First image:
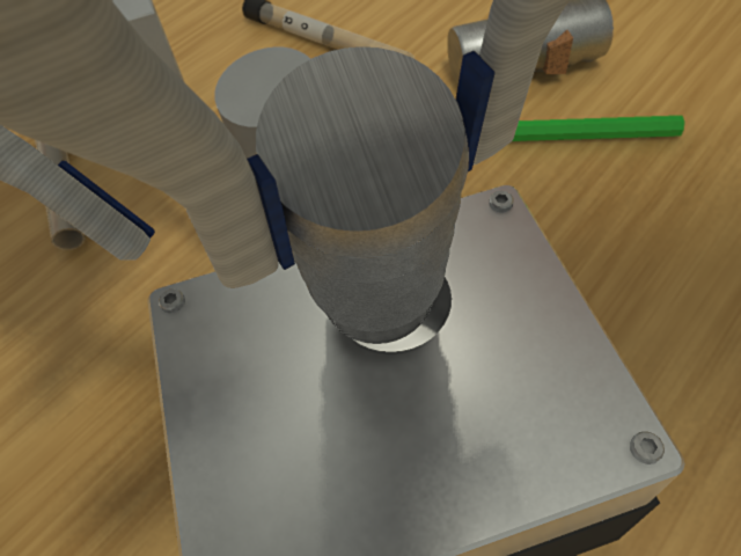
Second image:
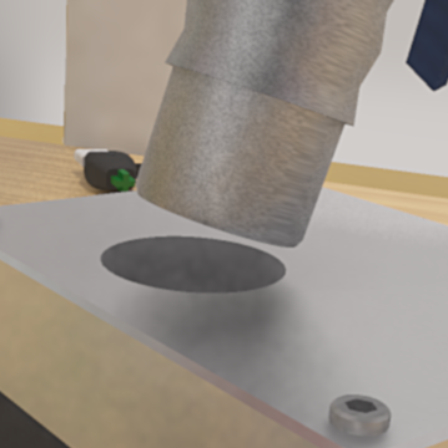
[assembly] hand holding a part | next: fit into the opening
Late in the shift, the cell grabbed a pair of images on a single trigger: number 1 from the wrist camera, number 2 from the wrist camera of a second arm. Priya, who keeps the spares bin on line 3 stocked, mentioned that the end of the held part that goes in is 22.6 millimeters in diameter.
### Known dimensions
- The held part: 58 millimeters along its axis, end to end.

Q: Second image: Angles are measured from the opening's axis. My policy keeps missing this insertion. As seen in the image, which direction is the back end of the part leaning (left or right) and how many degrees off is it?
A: Right, 14 degrees
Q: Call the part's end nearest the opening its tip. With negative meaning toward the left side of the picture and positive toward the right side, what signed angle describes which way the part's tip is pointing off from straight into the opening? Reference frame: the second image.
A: -14°
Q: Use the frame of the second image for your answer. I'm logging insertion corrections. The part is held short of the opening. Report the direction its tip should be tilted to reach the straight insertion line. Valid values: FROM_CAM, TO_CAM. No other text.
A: FROM_CAM
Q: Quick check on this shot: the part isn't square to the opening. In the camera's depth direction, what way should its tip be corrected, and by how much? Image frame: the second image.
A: Away from the camera, 8°
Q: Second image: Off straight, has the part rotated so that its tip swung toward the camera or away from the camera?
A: Toward the camera
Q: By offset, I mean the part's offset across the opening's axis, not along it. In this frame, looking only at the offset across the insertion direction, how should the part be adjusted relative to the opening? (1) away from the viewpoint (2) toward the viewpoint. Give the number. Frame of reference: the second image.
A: 1
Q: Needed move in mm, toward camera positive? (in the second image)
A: -2 mm
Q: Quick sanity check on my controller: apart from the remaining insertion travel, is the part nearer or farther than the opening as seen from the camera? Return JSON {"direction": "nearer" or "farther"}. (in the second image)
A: {"direction": "nearer"}
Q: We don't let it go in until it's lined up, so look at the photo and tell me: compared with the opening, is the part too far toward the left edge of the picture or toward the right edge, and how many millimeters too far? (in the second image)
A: Toward the right edge, 3 mm
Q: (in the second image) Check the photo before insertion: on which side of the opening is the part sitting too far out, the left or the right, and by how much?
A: The right, 3 mm
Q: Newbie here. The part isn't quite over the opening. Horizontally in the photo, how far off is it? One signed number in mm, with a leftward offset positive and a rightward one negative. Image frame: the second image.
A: -3 mm
